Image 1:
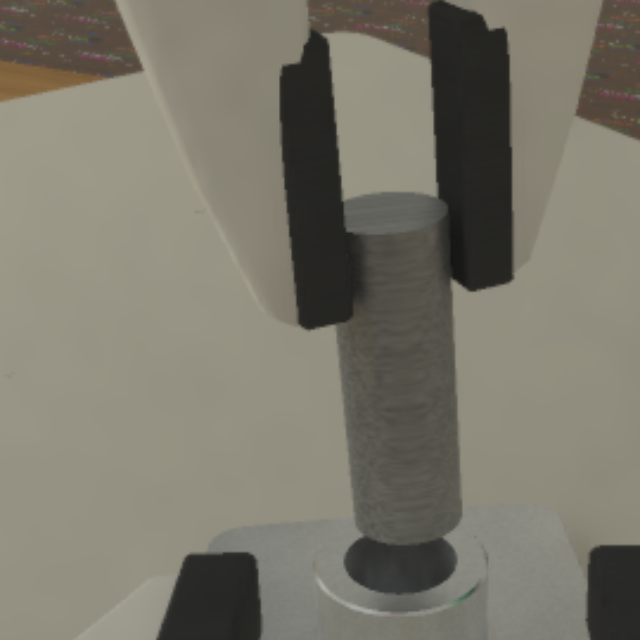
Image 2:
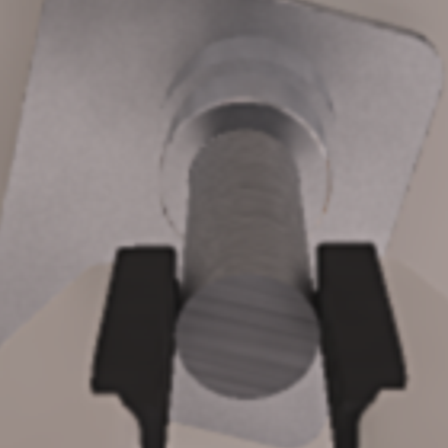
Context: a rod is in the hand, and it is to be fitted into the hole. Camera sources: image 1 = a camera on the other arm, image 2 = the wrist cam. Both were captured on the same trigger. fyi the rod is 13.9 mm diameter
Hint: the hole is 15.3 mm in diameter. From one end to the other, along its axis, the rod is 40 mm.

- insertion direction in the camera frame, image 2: [0.03, -0.40, 0.92]

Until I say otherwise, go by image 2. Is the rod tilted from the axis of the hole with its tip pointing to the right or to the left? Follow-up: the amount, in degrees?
left, 1.6°

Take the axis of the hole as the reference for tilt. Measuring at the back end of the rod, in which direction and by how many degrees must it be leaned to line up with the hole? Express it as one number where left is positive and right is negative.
+1.6°
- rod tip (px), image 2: x=244, y=181
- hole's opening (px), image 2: x=244, y=184
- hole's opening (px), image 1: x=400, y=559

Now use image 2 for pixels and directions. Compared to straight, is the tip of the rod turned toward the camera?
Yes
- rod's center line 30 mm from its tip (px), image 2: x=246, y=291
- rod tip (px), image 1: x=408, y=515
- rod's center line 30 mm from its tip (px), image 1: x=392, y=294
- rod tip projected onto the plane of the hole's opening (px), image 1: x=409, y=574
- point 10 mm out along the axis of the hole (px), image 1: x=399, y=497
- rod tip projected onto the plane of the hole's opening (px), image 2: x=245, y=159
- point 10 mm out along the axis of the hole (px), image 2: x=242, y=209
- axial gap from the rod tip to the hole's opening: 9.5 mm

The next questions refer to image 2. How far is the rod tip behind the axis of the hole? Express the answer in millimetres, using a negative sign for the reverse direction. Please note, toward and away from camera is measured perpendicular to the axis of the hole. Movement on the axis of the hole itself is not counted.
-3.5

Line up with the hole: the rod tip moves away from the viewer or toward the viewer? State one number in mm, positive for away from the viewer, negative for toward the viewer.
3.5

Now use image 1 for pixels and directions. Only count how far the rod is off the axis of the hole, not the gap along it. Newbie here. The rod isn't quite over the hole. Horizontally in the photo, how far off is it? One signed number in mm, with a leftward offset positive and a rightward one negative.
-1.1 mm

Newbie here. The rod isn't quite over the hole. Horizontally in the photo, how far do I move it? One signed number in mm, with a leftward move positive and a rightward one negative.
+1.1 mm

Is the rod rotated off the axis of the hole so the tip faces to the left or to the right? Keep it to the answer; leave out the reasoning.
right

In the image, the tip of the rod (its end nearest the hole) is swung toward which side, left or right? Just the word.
right
